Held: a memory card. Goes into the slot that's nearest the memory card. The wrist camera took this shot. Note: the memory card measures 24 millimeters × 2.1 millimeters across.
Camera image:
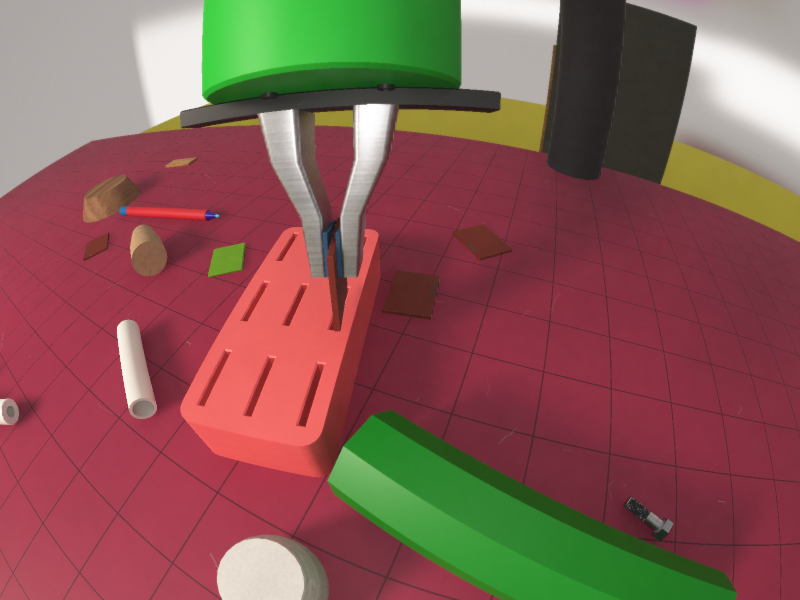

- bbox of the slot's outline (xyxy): [329, 286, 349, 329]
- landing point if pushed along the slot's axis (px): [342, 315]
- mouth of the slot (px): [339, 306]
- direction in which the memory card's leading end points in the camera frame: [-0.04, 0.75, 0.67]

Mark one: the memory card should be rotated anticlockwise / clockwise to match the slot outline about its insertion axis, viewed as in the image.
clockwise

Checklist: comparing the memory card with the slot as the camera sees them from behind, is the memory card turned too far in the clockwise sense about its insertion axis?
No
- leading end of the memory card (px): [341, 308]

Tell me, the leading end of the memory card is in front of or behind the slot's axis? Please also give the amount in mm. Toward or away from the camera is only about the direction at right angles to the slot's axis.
4.9 mm in front

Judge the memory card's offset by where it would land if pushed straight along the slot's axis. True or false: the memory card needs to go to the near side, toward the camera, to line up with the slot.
False
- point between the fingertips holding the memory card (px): [338, 267]
